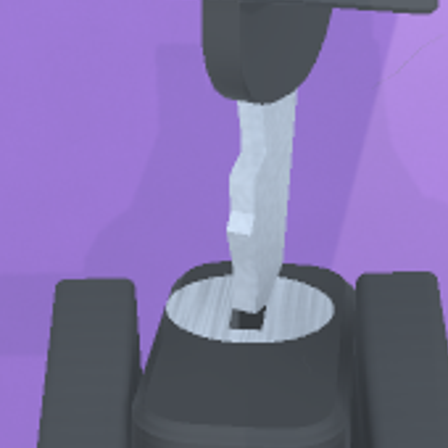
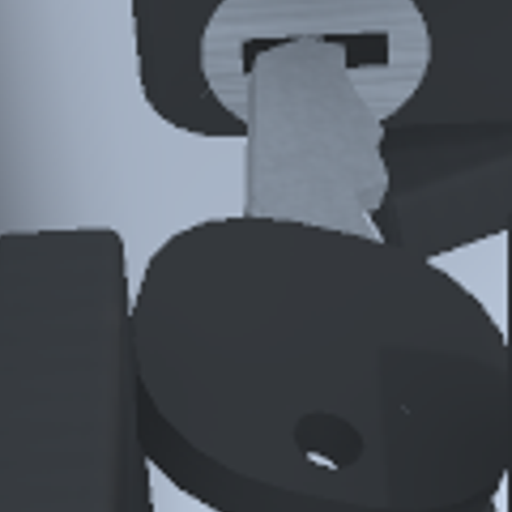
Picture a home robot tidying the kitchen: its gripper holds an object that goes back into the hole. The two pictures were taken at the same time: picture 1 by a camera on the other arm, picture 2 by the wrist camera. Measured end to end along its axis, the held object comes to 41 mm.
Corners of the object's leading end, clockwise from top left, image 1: x=232, y=308, x=244, y=298, x=266, y=303, x=255, y=313
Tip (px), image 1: x=249, y=306
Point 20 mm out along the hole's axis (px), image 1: x=252, y=91
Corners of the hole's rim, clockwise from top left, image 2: x=240, y=39, x=388, y=30, x=389, y=65, x=243, y=73
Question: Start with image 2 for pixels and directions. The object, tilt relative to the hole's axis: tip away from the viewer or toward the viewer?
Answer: Away
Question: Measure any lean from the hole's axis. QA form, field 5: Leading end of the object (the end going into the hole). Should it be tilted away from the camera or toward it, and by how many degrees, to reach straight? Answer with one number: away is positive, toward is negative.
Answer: -3.3°
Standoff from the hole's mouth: 0.3 mm
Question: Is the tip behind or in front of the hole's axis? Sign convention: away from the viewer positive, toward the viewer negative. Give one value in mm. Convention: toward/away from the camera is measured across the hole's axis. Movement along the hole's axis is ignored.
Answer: 0.0
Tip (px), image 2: x=319, y=54
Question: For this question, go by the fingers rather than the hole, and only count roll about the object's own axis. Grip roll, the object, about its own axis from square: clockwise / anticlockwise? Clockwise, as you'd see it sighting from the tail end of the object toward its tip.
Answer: Clockwise
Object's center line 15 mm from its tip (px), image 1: x=262, y=144
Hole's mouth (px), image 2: x=315, y=52
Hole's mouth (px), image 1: x=249, y=307
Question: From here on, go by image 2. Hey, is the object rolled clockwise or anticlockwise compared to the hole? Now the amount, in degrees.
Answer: 18.1° clockwise
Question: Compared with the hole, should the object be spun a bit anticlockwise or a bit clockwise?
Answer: anticlockwise
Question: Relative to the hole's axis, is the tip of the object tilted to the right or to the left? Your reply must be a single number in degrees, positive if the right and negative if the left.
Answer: 2.2
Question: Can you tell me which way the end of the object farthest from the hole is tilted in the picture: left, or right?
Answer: Left
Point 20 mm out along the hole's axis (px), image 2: x=328, y=265
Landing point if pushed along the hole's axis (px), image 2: x=319, y=52
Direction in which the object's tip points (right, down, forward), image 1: [-0.05, 0.95, 0.32]
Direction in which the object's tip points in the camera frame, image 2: [0.03, -0.58, 0.82]
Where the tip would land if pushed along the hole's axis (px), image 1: x=249, y=308
